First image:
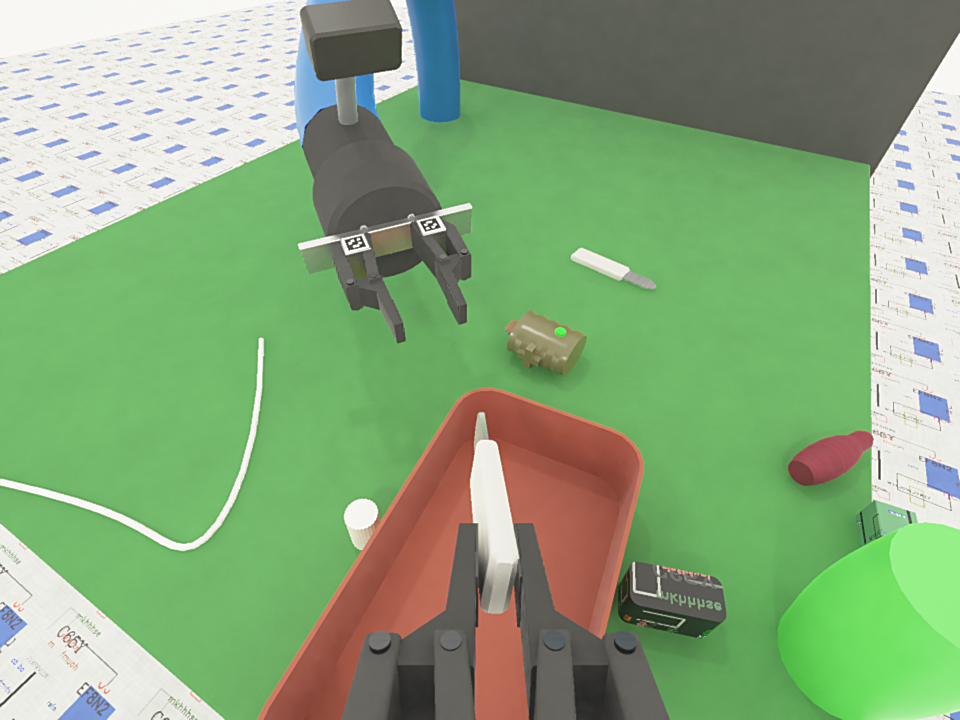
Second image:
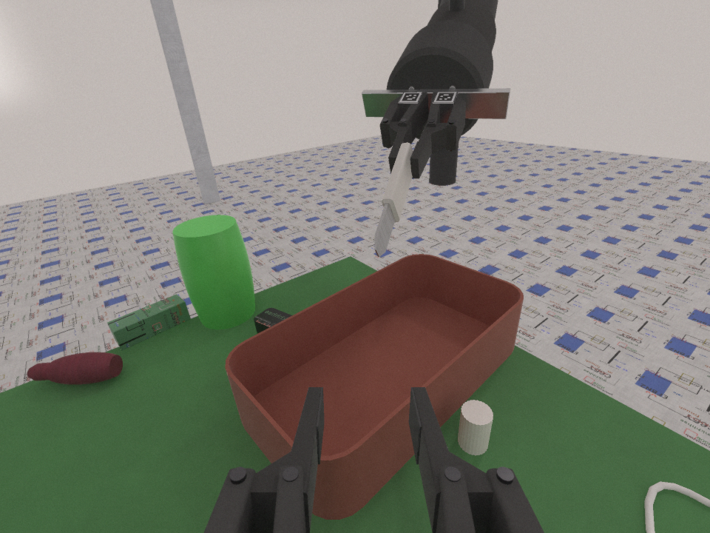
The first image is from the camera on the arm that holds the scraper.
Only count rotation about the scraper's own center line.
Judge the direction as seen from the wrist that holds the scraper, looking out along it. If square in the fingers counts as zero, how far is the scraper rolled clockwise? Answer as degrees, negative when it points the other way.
9
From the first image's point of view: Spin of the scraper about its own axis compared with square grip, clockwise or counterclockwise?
Clockwise
